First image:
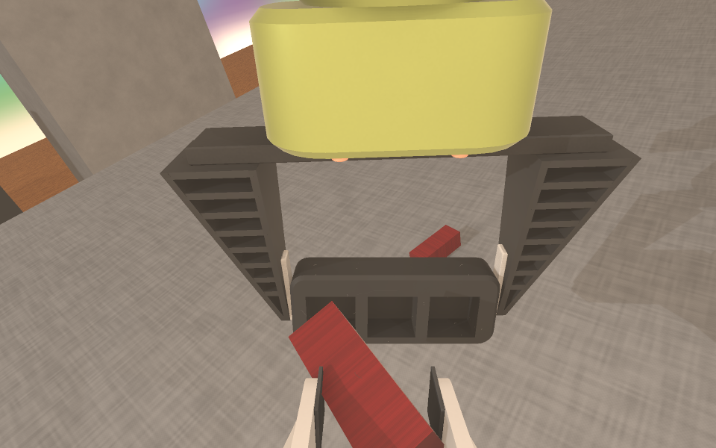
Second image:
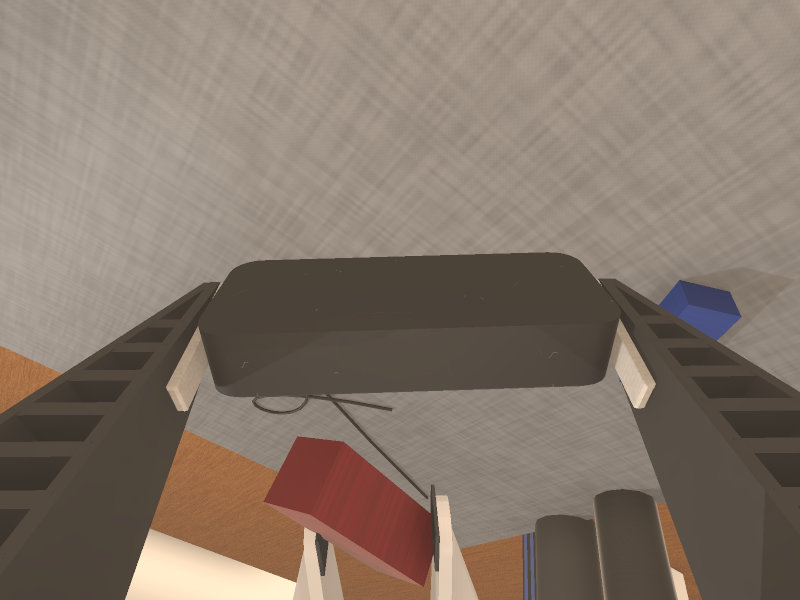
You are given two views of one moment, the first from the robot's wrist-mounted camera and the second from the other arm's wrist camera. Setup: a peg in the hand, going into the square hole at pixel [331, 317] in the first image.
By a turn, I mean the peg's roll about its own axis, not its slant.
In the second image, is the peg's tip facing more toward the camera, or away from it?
toward

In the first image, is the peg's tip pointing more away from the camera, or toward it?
away

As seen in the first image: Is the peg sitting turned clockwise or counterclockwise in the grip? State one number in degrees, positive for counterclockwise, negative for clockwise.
26

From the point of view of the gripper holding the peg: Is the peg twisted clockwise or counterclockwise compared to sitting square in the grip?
counterclockwise
